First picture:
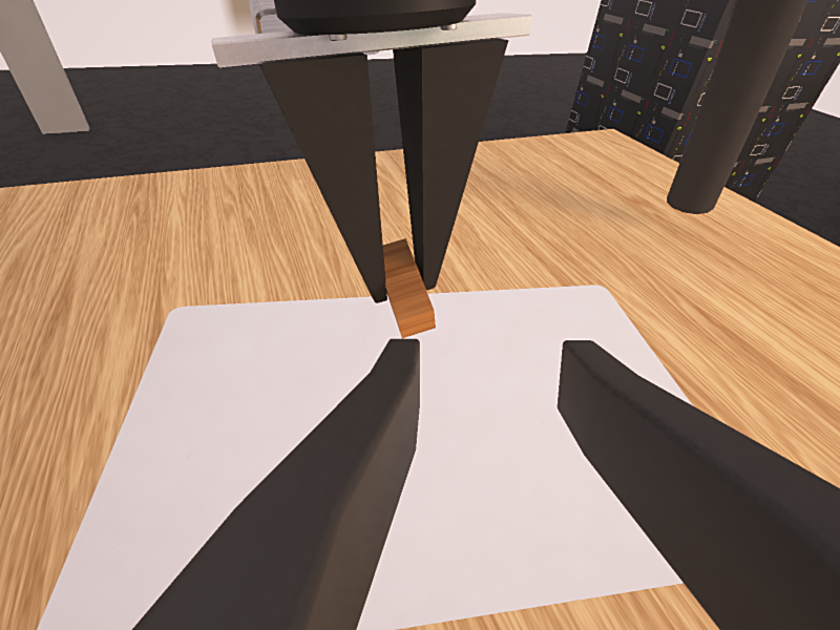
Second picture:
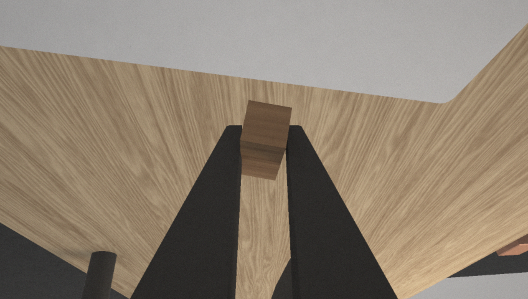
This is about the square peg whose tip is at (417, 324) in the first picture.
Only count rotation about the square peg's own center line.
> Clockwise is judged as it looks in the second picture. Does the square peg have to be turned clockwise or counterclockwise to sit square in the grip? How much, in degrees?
10° counterclockwise
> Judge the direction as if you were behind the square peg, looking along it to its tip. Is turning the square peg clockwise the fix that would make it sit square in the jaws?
no
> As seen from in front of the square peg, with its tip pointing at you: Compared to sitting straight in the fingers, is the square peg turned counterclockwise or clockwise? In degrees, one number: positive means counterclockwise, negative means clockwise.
10
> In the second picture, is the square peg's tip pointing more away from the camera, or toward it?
away
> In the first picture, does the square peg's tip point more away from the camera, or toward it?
toward
